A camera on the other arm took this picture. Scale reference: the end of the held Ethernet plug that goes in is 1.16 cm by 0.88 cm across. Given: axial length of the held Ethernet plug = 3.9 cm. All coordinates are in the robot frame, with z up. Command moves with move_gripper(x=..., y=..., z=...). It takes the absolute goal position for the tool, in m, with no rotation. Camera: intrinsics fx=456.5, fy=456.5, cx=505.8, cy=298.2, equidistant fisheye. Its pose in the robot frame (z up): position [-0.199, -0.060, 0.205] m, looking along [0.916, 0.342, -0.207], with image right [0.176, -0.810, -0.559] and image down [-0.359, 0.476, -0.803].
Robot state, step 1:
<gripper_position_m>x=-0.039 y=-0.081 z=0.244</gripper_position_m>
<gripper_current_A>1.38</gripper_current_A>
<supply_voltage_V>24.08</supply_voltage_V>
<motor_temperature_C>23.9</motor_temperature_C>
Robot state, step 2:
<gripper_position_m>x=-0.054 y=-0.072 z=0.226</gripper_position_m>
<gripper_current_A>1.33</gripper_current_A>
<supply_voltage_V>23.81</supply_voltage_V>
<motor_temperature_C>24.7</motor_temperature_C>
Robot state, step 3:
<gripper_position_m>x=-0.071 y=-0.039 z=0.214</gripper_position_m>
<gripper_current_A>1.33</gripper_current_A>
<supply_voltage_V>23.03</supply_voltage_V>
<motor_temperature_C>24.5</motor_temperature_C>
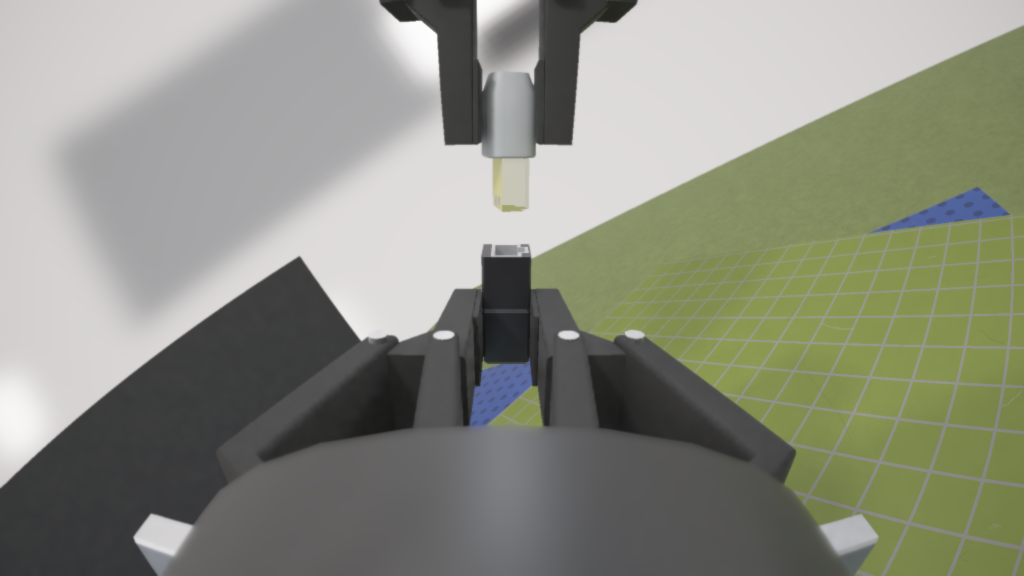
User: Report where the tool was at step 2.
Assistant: x=-0.054 y=-0.072 z=0.226

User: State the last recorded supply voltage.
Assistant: 23.03 V
